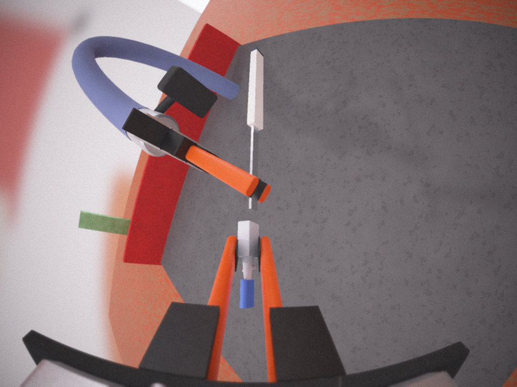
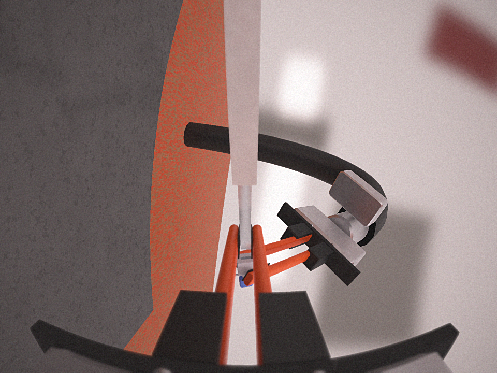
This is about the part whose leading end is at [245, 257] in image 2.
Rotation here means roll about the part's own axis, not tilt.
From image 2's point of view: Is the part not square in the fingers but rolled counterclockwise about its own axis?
No

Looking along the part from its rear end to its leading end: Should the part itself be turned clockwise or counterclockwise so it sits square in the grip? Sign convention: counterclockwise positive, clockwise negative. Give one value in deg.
-27.8

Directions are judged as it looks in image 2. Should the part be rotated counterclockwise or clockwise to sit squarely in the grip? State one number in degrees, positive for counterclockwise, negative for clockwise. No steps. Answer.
+27.8

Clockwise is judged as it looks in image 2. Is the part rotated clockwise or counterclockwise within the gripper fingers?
Clockwise

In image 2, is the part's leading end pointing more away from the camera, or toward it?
Toward
